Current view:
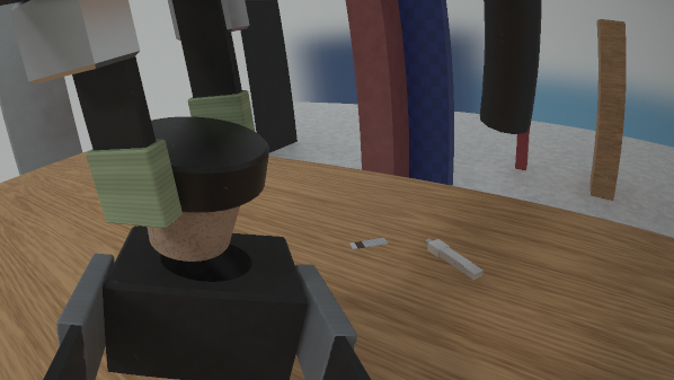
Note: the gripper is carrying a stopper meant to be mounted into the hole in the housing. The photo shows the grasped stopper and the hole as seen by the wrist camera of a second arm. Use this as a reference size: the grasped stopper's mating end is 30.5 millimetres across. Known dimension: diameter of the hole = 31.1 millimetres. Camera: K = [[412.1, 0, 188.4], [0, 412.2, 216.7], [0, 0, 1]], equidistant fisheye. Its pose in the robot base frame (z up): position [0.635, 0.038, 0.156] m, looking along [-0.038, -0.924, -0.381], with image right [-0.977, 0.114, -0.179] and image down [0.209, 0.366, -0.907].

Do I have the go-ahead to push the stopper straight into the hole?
Not yet. Swing the stopper's rear end 10° away from the viewer, pivoting on its leading end. Shift the stopper 5.9 mm to the right and 3.4 mm away from the viewer. Then slide it straight in.

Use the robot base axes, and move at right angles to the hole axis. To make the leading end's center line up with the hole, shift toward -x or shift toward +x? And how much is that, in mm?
6.2 mm -x

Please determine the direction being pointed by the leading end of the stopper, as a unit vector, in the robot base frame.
[0.20, -0.17, -0.97]

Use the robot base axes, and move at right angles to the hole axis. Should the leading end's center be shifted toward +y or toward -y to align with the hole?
-y

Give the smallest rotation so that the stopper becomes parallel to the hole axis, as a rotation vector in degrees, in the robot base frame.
[10, -2, 2]

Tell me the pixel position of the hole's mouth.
[206, 258]

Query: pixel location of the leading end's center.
[189, 236]

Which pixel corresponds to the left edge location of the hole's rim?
[160, 255]

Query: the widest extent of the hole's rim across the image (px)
92

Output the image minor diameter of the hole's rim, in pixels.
42

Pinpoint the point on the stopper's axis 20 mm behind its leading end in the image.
[192, 180]

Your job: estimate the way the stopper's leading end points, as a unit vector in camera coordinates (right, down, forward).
[-0.04, 0.85, 0.52]

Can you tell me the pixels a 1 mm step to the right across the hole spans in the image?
3.0

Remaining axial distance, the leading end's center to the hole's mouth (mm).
9.1 mm

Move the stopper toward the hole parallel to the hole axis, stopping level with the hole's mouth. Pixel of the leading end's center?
[188, 261]

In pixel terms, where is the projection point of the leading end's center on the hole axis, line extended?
[208, 233]
